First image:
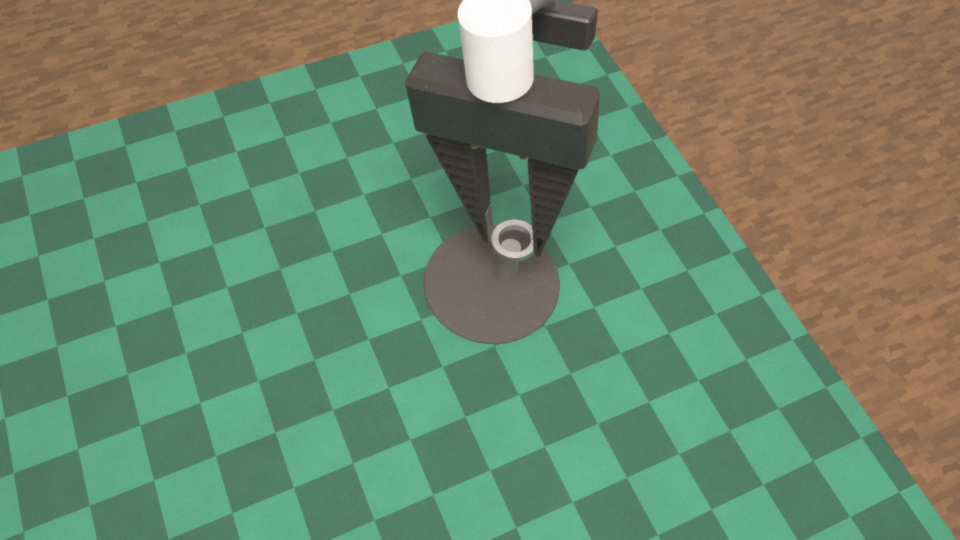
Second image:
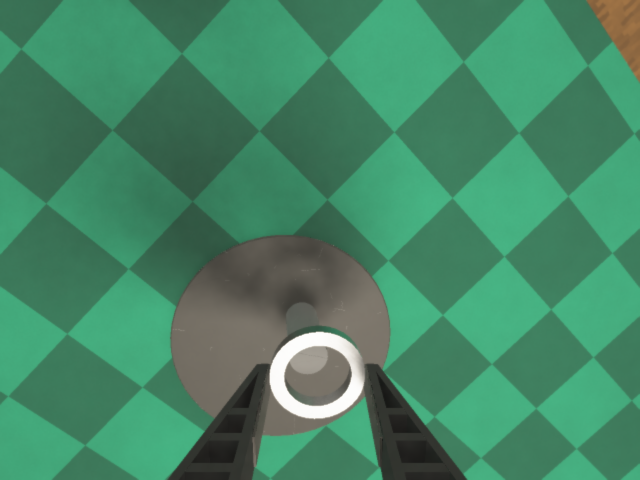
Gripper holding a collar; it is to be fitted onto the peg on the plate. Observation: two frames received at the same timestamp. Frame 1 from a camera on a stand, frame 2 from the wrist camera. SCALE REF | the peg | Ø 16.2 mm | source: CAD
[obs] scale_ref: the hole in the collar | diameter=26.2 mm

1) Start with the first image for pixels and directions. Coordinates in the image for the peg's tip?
x=510, y=247

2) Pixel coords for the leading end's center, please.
x=514, y=242

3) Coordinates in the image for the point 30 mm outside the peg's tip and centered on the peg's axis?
x=513, y=226

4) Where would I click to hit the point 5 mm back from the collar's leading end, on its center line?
x=514, y=239

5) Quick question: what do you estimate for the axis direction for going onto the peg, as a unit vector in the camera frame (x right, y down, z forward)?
[-0.03, 0.51, 0.86]

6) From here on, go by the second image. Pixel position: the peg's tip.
x=308, y=356

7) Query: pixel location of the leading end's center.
x=316, y=367

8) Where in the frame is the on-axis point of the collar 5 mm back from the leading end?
x=317, y=374

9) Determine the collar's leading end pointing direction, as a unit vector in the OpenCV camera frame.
[-0.07, -0.22, 0.97]

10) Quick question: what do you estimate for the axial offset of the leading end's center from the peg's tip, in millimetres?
8

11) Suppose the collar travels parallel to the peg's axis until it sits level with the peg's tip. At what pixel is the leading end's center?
x=314, y=356

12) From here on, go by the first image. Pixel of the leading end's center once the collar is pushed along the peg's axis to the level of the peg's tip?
x=513, y=248

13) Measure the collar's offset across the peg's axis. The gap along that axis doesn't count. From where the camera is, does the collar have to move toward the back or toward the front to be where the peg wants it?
back

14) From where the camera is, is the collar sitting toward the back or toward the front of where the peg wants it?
front

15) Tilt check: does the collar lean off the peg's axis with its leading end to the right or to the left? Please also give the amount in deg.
3° right

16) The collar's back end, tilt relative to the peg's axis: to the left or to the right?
left

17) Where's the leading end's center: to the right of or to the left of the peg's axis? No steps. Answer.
right

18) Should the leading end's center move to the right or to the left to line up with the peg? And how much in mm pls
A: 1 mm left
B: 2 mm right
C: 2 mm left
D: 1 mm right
C
